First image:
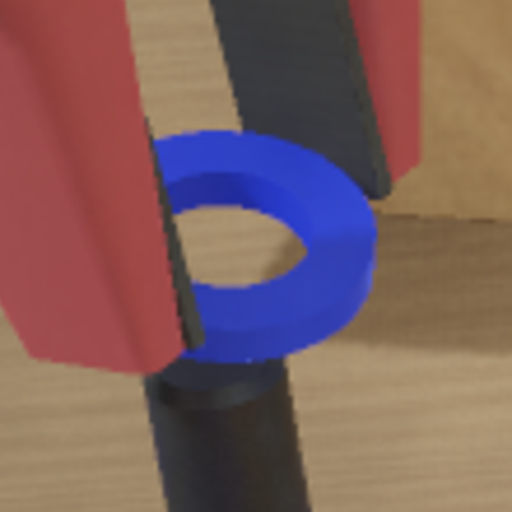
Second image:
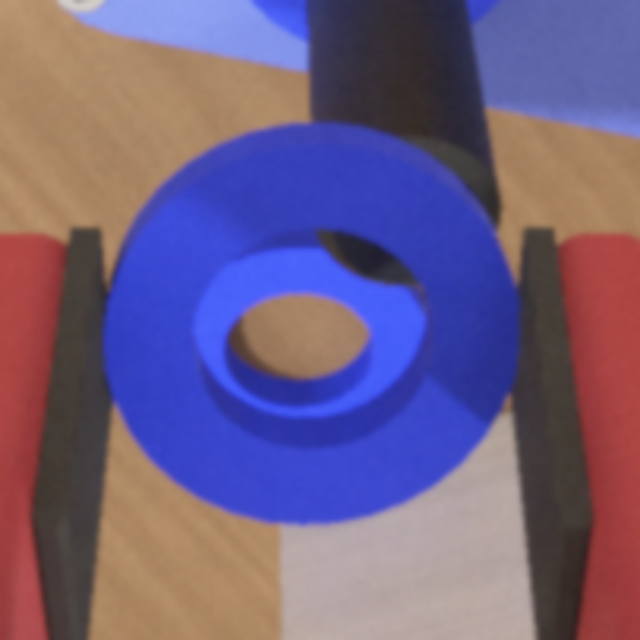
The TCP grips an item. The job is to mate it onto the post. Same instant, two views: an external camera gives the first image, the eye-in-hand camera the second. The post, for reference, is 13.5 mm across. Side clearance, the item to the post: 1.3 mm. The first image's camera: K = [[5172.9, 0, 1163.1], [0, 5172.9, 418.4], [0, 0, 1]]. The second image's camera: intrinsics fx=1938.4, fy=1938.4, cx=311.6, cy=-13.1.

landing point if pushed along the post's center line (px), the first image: x=233, y=314
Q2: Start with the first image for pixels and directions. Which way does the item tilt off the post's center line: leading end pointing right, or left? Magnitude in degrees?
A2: left, 9 degrees
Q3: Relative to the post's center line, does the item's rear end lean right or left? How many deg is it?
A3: right, 9 degrees
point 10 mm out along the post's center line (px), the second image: x=418, y=320
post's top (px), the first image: x=212, y=358
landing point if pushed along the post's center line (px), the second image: x=308, y=257
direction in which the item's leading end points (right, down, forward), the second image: [-0.07, -0.28, 0.96]
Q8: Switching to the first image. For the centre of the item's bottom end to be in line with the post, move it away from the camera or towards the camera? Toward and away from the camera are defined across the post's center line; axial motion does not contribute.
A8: towards
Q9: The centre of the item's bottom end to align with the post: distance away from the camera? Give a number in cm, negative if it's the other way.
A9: -0.71
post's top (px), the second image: x=408, y=226
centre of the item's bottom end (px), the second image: x=309, y=311
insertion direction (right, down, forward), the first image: [0.05, 0.83, 0.56]
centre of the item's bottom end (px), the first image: x=225, y=263
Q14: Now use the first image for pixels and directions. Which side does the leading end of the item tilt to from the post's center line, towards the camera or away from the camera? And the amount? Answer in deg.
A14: away, 12 degrees
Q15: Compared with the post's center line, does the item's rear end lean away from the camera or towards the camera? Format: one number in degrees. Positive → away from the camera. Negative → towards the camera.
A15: -12
